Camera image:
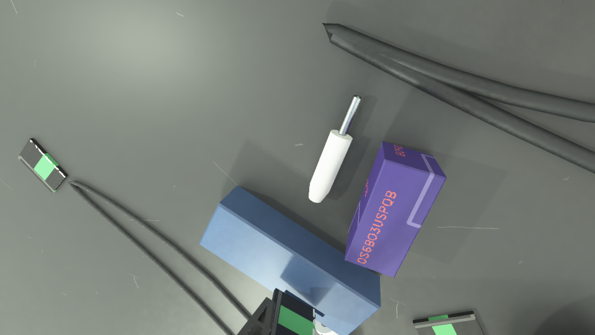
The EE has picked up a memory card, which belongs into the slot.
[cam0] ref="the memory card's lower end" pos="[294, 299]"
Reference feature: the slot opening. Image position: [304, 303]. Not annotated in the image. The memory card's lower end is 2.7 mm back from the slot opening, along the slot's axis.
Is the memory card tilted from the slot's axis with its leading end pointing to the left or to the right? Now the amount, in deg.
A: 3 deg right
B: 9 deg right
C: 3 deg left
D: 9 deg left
D

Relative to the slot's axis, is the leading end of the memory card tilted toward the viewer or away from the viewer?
away

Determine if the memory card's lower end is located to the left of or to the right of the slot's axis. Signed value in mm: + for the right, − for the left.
-5.4

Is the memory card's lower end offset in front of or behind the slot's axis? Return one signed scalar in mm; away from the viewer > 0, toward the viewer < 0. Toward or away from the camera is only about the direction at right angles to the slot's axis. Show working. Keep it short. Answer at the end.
Leading end at [294, 299], slot at [304, 303]
Gap along the axis ≈ 2.7 mm
Pushed straight in, it lands at [296, 295]
Its miss has a component of 4.2 px toward the viewer
Scale that way ≈ 1.34 px/mm
Offset = 4.2 / 1.34 = 3.1 mm
=> -3.1
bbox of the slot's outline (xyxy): [284, 289, 325, 317]
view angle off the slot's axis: 50 deg
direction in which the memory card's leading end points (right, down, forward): [0.07, -0.29, 0.96]
